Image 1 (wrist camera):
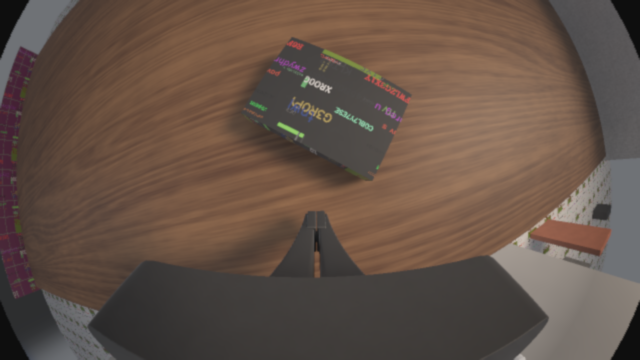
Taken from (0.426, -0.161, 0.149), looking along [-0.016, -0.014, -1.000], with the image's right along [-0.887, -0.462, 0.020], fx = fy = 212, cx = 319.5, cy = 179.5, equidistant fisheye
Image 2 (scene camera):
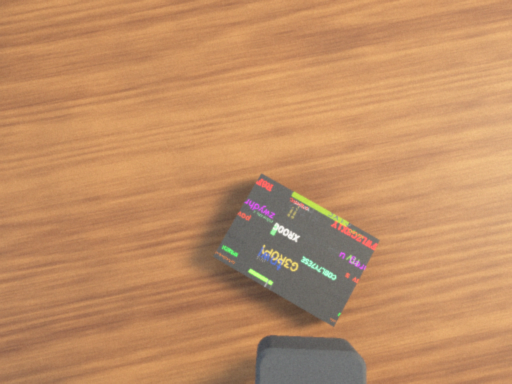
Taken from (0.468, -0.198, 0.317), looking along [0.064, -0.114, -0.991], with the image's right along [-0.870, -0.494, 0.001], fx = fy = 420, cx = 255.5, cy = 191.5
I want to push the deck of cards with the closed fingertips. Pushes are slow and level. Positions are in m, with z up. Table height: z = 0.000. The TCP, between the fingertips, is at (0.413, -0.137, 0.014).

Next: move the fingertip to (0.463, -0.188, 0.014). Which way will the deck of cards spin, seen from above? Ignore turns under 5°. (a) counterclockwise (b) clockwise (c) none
b
